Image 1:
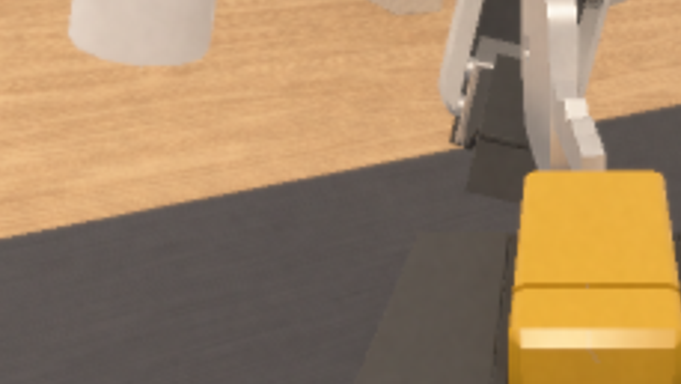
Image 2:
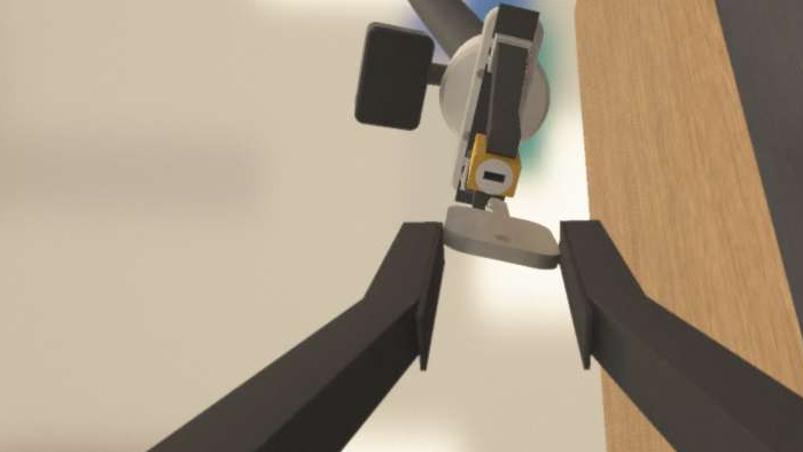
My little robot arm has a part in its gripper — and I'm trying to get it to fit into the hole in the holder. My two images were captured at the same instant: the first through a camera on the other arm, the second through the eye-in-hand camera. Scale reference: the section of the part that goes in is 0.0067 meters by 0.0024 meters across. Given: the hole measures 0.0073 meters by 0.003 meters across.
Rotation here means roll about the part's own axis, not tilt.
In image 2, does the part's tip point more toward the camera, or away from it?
Away

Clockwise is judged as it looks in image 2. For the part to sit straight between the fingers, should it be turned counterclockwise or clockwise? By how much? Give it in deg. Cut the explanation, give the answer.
14.2° counterclockwise
